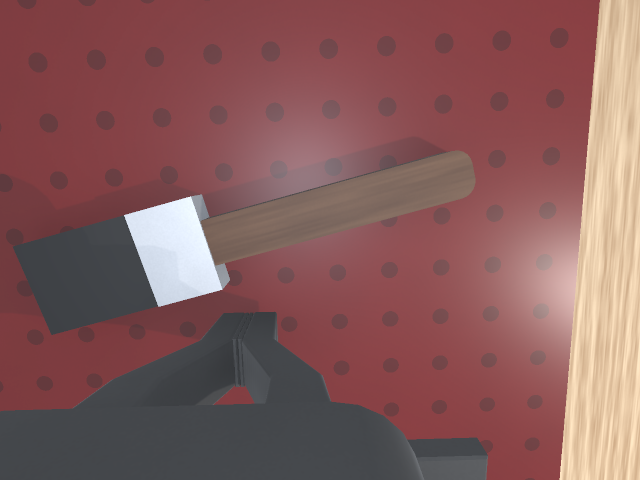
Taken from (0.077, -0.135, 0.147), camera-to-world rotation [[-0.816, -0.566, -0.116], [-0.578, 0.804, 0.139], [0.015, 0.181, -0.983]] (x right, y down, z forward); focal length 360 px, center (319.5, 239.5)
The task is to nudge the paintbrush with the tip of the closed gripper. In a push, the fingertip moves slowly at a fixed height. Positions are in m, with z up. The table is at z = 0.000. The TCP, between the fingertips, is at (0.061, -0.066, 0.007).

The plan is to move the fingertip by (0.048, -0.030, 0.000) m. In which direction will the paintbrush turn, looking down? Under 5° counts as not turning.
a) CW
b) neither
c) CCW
a

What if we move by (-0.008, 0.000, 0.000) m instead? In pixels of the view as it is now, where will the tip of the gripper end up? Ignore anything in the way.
(267, 343)

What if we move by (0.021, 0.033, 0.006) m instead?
(158, 375)
